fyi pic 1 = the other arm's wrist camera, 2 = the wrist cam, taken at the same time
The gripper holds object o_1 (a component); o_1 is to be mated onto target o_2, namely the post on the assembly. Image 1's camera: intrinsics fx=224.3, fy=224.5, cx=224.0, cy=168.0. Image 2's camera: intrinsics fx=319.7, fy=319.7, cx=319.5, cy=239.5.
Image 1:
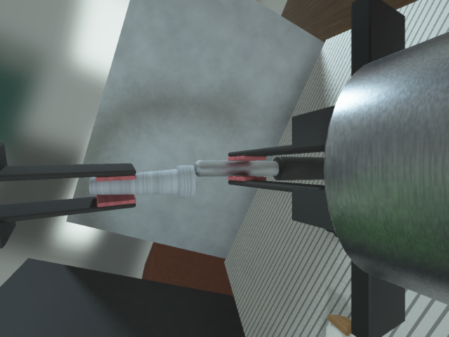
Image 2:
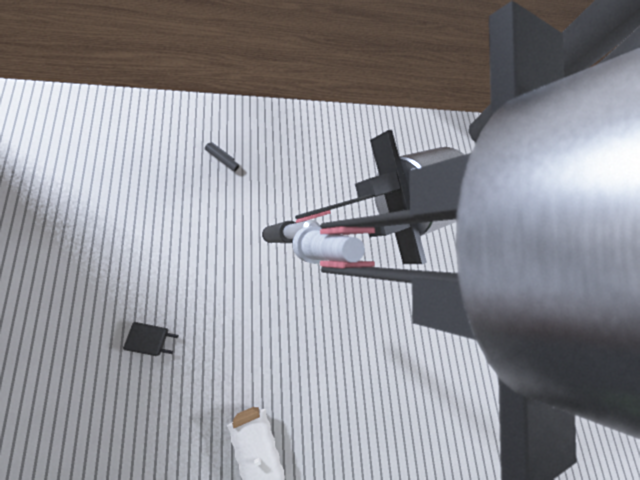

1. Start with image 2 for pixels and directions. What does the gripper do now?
Shift the component 9 mm up in the image and 3 mm away from the camera. Then push it straight on.
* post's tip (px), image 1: (195, 168)
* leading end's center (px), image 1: (193, 180)
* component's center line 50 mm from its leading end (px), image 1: (106, 185)
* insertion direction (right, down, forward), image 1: [0.95, 0.00, 0.32]
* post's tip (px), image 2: (312, 228)
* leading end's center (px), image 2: (309, 244)
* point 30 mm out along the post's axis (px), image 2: (331, 226)
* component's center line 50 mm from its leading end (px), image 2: (345, 248)
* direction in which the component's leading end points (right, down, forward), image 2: [-0.33, -0.02, 0.94]
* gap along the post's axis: 1 mm
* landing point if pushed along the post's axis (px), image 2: (309, 244)
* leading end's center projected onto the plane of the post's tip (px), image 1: (194, 180)
